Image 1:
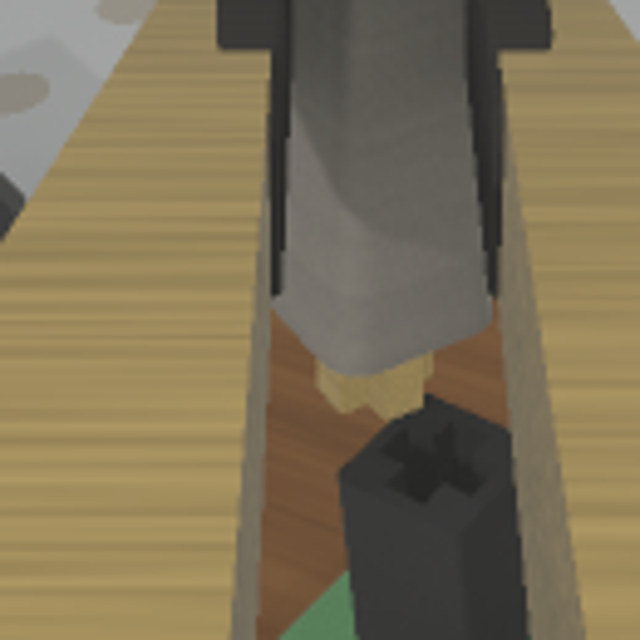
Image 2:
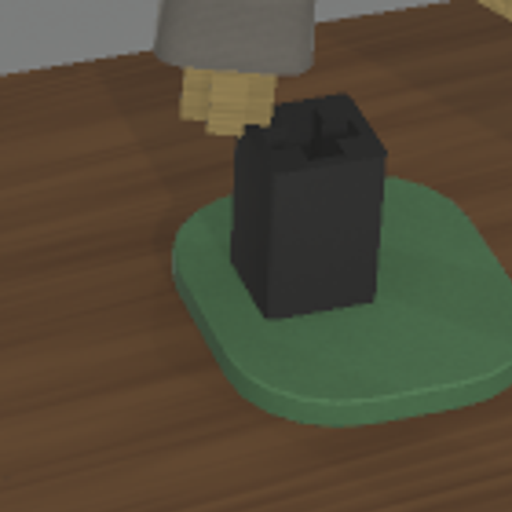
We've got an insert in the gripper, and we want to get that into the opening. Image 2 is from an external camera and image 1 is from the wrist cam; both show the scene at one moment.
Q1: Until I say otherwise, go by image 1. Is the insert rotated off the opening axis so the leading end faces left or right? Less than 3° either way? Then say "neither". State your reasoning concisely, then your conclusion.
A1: Leading end at [375, 384]
30 mm back along its center line: [377, 77]
If it were straight, that would be at [343, 75]
The difference has a component of 34.3 px right
At about 12.83 px/mm, that's 34.3 / 12.83 = 2.7 mm
Its tail end leans asin(2.7 / 30) = 5° that way, so its leading end points left
=> Left

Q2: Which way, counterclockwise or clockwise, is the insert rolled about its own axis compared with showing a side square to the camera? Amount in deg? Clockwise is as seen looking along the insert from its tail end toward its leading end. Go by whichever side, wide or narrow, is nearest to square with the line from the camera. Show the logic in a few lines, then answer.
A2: Across its leading end, its midline runs from [330, 402] to [418, 366]
Square to the camera, that would run from [323, 384] to [427, 385]
So it's rolled about 32° counterclockwise
=> 32° counterclockwise

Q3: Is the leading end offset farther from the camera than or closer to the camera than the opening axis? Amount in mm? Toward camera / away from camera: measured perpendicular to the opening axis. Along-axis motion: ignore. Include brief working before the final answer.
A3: Image 1: leading end at [375, 384], opening at [438, 460]
Image 2: leading end at [225, 114], opening at [311, 133]
Let g be the gap along the axis, d the offset away from image 1's camera, and s the offset to the right in image 1
s ≈ -4.6 mm
In image 1 it looks 6.4 mm out along the axis: 0.76 g + 0.66 d + 0.01 s = 6.4
In image 2 it looks -8.7 mm across the axis (right is positive): -0.88 d + 0.47 s = -8.7
Solving: g = 2.0 mm, d = 7.4 mm
=> 7.4 mm farther

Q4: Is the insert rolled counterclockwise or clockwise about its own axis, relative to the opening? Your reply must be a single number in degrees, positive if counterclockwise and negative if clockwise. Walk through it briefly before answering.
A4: Across its leading end, its midline runs from [330, 402] to [418, 366]
Matched to the opening, that would run from [343, 412] to [406, 358]
So it's rolled about 20° clockwise
=> -20

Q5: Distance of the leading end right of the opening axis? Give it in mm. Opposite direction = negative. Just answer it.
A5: -4.6

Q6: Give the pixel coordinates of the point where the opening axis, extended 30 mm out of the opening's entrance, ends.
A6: [410, 144]

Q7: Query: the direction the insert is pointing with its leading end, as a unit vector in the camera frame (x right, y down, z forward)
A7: [0.00, 0.91, 0.41]

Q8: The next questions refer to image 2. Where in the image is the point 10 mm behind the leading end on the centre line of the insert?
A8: [235, 22]

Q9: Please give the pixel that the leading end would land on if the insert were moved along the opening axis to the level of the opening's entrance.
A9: [224, 132]

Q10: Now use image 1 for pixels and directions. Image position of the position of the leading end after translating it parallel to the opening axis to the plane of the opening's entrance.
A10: [377, 405]
